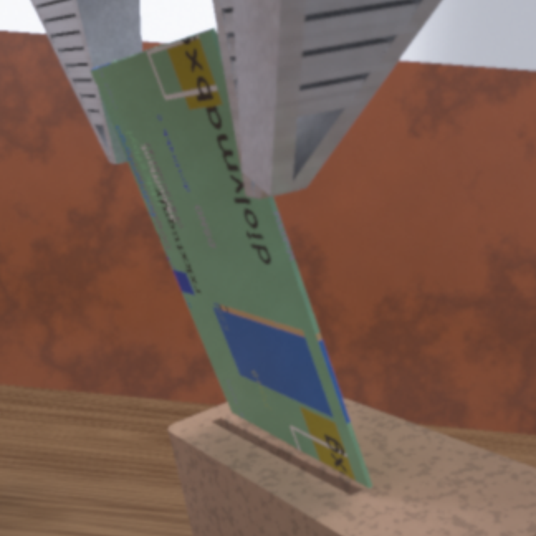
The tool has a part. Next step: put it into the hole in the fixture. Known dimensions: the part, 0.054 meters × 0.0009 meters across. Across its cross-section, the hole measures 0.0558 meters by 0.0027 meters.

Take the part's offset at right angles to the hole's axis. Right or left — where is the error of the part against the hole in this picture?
Right
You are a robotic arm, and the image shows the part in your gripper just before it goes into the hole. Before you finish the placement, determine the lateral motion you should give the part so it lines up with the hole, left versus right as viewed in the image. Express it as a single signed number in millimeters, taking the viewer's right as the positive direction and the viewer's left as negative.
-3.8 mm
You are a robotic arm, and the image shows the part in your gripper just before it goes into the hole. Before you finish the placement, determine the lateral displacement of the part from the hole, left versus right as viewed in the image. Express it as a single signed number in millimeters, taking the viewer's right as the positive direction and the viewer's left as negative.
+3.8 mm
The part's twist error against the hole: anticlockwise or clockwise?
The twist error is clockwise.
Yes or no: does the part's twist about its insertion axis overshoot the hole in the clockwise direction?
Yes
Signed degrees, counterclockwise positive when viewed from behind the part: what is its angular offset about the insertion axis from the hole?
-2
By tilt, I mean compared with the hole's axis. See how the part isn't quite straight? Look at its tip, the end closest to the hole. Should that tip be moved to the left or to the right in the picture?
Left
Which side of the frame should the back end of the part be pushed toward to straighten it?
Right
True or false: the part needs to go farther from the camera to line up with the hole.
True
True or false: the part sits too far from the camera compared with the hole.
False
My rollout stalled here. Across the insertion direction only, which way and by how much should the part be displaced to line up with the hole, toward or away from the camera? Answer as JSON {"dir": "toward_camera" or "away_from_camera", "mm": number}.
{"dir": "away_from_camera", "mm": 3.3}
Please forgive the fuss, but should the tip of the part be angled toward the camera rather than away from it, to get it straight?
Yes
